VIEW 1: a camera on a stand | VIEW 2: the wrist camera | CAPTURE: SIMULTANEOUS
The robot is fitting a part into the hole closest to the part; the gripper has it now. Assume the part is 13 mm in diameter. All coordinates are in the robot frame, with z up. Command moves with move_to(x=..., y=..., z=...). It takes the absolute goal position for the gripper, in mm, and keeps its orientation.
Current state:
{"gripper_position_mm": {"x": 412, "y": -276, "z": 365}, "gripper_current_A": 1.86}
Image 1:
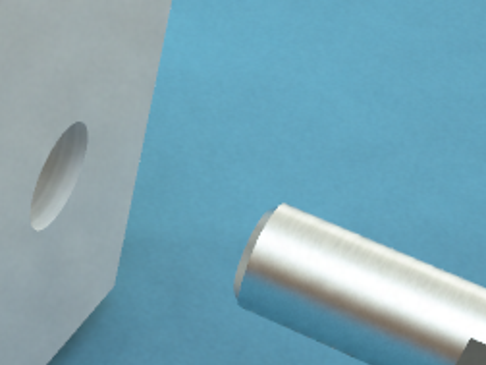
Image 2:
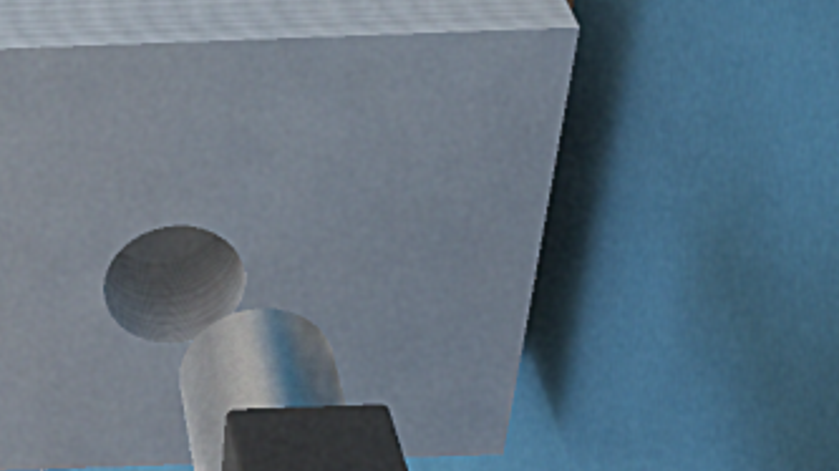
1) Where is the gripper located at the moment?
{"x": 412, "y": -276, "z": 365}
